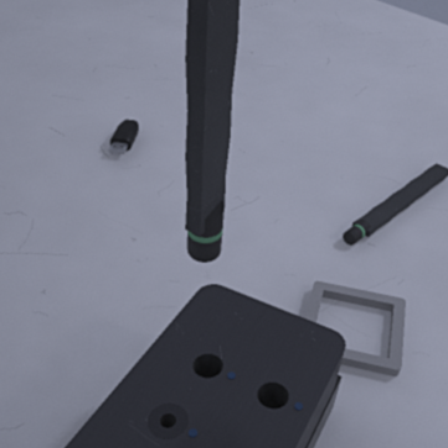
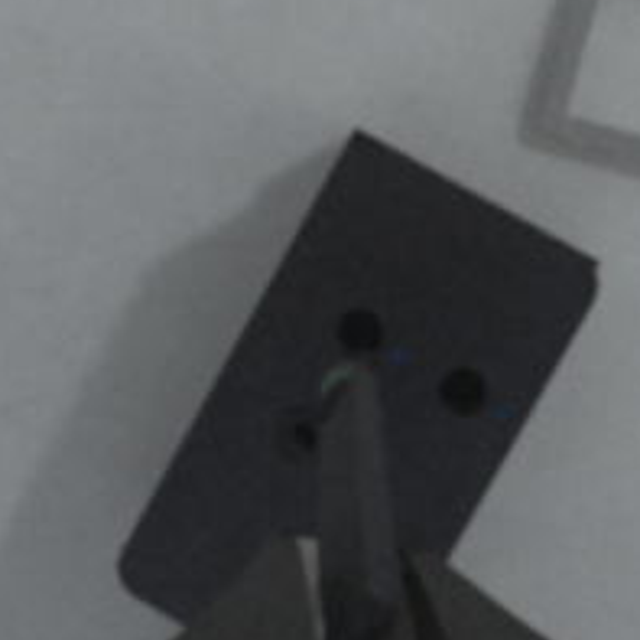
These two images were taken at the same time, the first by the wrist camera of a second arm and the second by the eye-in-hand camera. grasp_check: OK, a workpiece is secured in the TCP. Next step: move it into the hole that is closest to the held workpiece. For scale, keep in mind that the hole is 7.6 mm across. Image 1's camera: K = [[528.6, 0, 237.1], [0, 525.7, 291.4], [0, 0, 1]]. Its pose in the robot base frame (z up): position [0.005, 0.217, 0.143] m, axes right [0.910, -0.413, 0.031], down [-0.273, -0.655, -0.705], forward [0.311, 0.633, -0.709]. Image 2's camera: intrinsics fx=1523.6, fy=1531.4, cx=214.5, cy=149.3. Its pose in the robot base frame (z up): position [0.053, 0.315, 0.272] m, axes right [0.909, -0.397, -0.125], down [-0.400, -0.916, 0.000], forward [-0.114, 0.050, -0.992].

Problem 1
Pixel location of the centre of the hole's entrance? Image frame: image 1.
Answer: (207, 365)
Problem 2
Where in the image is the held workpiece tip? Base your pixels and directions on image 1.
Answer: (204, 250)
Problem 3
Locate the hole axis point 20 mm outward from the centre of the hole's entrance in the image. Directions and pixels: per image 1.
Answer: (207, 311)
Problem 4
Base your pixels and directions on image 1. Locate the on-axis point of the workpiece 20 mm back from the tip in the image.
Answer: (207, 167)
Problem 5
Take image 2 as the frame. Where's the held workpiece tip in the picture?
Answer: (347, 386)
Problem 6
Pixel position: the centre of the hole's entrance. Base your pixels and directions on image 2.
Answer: (359, 333)
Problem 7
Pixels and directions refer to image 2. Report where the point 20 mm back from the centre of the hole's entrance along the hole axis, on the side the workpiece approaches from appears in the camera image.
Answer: (355, 350)
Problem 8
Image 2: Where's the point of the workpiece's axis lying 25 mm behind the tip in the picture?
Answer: (349, 443)
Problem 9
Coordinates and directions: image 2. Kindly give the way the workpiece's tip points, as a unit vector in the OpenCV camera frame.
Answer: [0.08, -0.10, 0.99]
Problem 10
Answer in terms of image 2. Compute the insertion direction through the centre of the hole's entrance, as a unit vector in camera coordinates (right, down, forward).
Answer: [0.12, 0.00, 0.99]
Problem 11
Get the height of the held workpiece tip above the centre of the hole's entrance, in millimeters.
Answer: 39.9
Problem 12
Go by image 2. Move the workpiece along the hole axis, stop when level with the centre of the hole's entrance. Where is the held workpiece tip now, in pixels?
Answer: (357, 347)
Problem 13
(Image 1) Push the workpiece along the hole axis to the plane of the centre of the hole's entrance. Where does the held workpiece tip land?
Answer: (206, 372)
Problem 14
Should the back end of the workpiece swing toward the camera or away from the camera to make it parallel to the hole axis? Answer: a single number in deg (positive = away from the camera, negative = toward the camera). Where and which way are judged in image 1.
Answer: 6
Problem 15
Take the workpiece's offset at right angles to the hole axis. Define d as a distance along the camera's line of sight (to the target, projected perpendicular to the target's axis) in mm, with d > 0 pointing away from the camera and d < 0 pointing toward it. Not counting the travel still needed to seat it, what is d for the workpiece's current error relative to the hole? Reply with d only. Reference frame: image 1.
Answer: -2.0
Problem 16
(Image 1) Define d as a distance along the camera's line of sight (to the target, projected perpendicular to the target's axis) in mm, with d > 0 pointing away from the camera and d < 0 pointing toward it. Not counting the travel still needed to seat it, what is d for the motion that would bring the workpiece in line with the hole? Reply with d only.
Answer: 2.0
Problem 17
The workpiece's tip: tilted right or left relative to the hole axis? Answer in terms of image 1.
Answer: Left
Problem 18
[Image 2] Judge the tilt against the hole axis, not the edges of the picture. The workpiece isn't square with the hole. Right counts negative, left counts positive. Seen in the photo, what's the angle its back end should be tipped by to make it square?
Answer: 3°
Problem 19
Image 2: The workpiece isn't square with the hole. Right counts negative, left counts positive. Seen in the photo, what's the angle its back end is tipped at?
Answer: -3°
